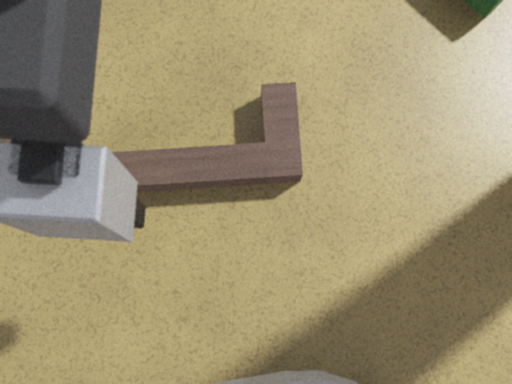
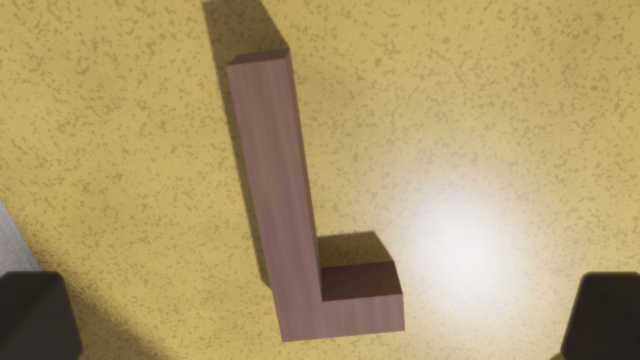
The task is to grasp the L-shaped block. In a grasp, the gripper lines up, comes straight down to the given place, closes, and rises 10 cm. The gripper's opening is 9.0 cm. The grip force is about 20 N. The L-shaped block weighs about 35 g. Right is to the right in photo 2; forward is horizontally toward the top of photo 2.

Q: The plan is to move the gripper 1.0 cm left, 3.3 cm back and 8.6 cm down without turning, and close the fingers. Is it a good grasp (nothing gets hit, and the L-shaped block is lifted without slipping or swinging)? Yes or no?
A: Yes
